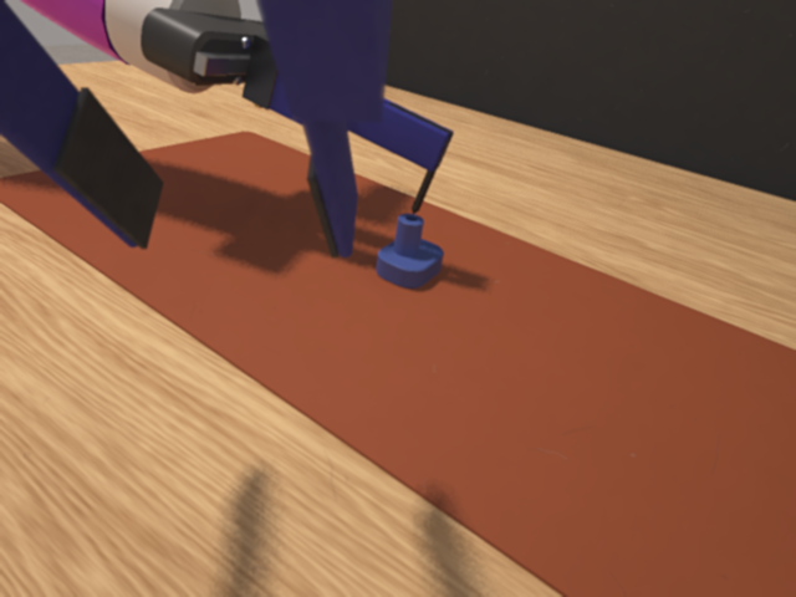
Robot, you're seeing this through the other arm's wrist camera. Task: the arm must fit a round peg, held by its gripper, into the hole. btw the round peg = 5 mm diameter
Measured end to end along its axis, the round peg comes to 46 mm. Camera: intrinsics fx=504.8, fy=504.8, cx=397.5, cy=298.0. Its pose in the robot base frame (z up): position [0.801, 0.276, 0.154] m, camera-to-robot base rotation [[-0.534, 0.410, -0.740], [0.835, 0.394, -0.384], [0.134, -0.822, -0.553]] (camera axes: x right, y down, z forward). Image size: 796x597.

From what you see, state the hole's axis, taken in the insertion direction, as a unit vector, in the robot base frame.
[0.00, 0.00, -1.00]
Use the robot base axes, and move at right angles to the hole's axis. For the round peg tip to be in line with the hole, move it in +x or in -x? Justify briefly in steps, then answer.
Move right ≈ -0.6 mm, along [-0.46, 0.89, 0.00]
Move away from the camera ≈ -2.6 mm, along [-0.89, -0.46, 0.00]
x: -0.6 × -0.46 + -2.6 × -0.89 = 2.6 mm
Answer: +x
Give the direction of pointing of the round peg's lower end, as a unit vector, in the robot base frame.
[0.15, -0.18, -0.97]
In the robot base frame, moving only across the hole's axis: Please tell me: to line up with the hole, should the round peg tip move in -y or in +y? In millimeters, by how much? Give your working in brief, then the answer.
Move right ≈ -0.6 mm, along [-0.46, 0.89, 0.00]
Move away from the camera ≈ -2.6 mm, along [-0.89, -0.46, 0.00]
y: -0.6 × 0.89 + -2.6 × -0.46 = 0.7 mm
Answer: +y, 0.7 mm
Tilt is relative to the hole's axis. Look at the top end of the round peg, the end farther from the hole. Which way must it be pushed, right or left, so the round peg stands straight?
Left
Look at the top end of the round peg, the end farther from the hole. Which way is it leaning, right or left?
Right
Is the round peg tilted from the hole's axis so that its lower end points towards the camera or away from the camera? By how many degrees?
towards, 3°
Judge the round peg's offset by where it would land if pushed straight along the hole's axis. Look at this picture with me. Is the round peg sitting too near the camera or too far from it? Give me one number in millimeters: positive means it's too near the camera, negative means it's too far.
-2.6 mm
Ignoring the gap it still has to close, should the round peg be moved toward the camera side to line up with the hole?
Yes
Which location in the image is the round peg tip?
[413, 213]
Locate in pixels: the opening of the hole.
[411, 218]
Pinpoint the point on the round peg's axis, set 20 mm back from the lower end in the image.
[427, 181]
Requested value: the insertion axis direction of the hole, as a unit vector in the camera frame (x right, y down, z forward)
[-0.13, 0.82, 0.55]
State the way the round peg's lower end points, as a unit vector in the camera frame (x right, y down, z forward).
[-0.36, 0.79, 0.50]
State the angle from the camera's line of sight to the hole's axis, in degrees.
66°
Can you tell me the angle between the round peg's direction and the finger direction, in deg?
90°
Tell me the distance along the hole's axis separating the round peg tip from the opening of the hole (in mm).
2.2 mm
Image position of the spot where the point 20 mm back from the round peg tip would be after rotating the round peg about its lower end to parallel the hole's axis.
[418, 180]
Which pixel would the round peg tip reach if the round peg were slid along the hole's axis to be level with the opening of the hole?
[412, 217]
